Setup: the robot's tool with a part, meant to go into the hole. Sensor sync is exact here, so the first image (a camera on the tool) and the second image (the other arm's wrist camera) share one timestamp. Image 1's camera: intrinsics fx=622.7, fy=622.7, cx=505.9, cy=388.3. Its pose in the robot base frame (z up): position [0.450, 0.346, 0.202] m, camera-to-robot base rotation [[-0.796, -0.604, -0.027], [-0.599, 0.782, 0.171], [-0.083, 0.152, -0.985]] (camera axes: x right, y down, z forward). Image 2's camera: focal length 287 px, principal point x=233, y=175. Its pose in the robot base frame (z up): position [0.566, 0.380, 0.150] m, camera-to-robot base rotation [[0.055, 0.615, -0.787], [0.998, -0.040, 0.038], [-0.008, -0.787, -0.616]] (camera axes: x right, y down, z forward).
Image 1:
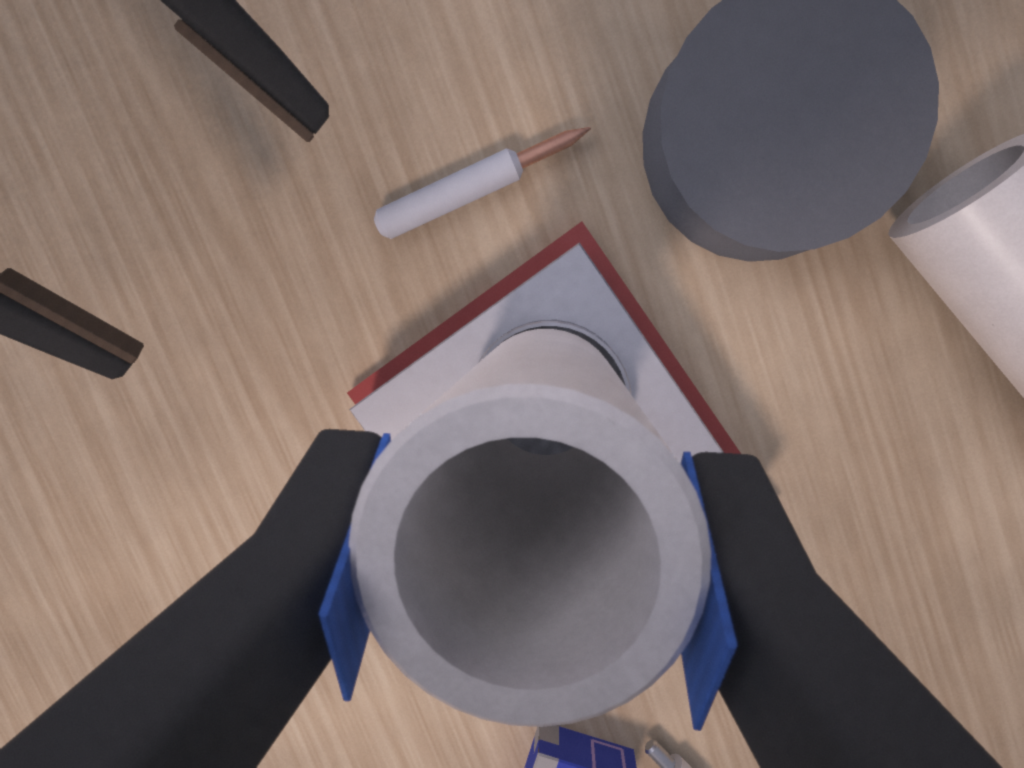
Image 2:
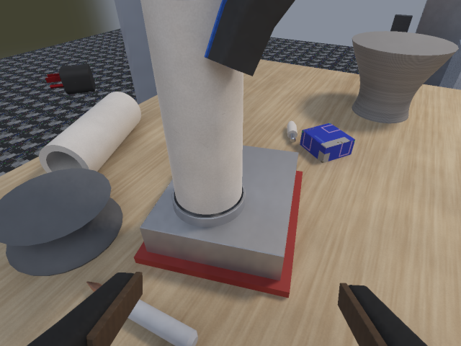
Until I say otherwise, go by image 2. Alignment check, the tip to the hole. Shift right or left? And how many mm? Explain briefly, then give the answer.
Tip at x=208, y=190, hole at x=208, y=191
Gap along the axis ≈ 1.9 mm
Pushed straight in, it lands at x=209, y=192
Its miss has a component of 0.3 px right
Scale that way ≈ 1.65 px/mm
Offset = 0.3 / 1.65 = 0.2 mm
Answer: left, 0.2 mm
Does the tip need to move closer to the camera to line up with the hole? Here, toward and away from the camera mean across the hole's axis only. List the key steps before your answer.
Tip at x=208, y=190, hole at x=208, y=191
Gap along the axis ≈ 1.9 mm
Pushed straight in, it lands at x=209, y=192
Its miss has a component of 1.2 px closer to the camera
Scale that way ≈ 1.08 px/mm
Offset = 1.2 / 1.08 = 1.1 mm
Answer: no
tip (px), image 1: x=545, y=402
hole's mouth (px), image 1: x=549, y=403
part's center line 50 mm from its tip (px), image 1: x=539, y=448
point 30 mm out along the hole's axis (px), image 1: x=547, y=426
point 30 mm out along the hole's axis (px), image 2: x=205, y=150
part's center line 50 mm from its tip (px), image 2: x=202, y=114
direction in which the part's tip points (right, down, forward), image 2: [0.01, 0.79, 0.62]
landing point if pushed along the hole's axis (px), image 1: x=545, y=401
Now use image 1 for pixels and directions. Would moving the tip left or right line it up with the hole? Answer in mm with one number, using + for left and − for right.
-1.0
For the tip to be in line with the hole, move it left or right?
right
